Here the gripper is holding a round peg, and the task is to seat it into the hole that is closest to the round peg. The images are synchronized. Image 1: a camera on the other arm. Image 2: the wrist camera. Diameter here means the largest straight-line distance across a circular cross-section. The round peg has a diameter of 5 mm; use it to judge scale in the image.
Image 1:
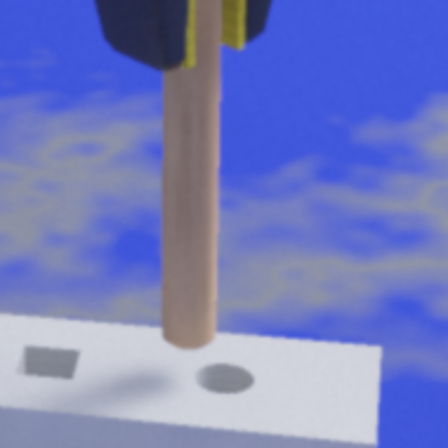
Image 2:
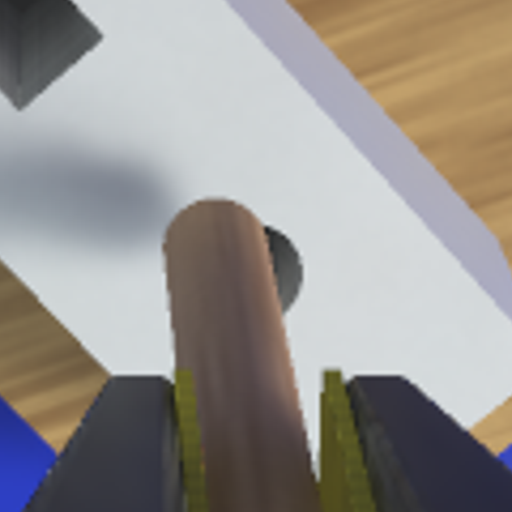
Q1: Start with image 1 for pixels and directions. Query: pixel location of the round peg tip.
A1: x=188, y=340
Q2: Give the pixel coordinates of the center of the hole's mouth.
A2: x=224, y=378
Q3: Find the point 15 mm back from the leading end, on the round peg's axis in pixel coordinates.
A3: x=189, y=198
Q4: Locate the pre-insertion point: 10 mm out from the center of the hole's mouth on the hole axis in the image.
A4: x=226, y=285
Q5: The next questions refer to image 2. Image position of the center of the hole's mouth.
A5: x=247, y=275
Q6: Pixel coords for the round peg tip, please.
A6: x=214, y=243
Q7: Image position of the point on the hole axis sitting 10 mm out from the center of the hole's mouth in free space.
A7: x=260, y=347
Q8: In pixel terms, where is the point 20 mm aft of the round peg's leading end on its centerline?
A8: x=238, y=397
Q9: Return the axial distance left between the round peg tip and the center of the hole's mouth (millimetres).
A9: 3.5
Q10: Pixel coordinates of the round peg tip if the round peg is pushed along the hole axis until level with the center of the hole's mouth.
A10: x=210, y=220
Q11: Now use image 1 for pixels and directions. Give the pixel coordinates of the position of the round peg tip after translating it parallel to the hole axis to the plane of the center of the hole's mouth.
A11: x=187, y=372
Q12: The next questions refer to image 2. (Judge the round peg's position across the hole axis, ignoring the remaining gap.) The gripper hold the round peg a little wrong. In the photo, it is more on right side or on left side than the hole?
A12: Left side
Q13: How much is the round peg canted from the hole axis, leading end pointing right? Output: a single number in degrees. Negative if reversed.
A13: 0
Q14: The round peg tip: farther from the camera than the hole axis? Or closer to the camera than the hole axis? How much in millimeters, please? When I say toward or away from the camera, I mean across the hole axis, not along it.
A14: 3.1 mm closer
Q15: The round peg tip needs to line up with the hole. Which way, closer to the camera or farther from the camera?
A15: farther
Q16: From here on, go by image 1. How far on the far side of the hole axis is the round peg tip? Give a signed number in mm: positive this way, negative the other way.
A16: 0.8
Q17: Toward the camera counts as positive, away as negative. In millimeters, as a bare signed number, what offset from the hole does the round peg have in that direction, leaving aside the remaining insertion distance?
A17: -0.8
